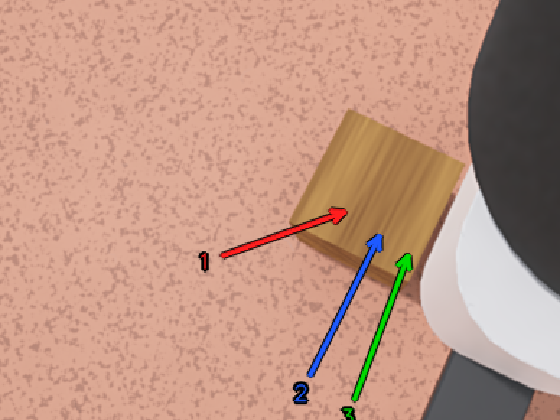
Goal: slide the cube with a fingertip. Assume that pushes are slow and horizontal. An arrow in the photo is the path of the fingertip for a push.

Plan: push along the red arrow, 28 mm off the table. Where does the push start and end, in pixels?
From (223, 255) to (343, 212)

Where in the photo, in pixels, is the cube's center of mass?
(375, 205)

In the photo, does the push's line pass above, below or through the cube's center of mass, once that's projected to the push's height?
Through it

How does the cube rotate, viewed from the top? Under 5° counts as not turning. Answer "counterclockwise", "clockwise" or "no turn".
no turn
